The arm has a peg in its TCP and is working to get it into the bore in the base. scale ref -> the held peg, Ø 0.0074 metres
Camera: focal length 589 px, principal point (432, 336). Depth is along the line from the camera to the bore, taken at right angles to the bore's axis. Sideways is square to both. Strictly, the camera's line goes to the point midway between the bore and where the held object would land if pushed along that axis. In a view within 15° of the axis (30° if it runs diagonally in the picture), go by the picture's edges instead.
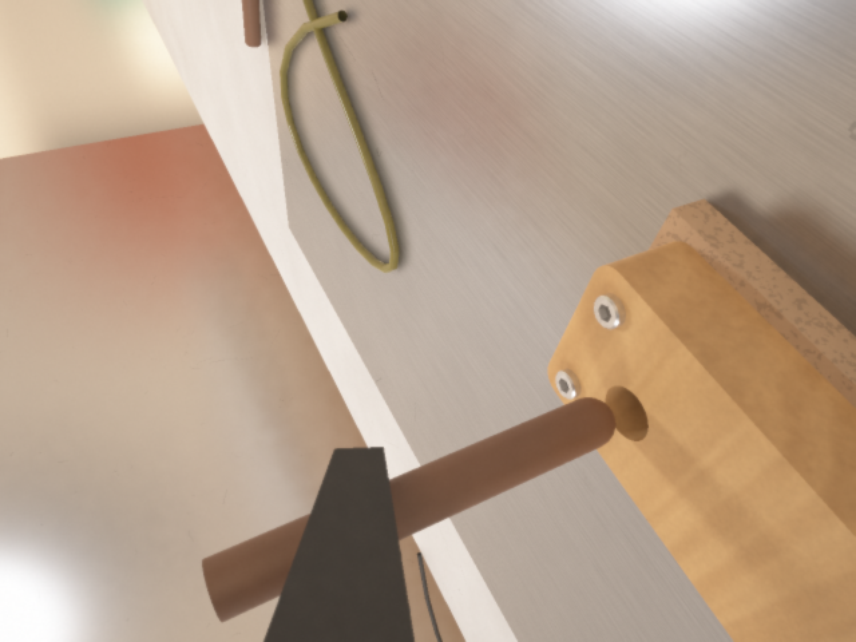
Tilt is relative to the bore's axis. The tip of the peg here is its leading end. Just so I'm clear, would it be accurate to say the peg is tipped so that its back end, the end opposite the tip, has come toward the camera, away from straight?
No

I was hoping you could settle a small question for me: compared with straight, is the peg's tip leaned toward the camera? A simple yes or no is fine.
Yes

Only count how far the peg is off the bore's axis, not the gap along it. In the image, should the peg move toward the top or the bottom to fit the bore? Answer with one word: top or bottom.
bottom
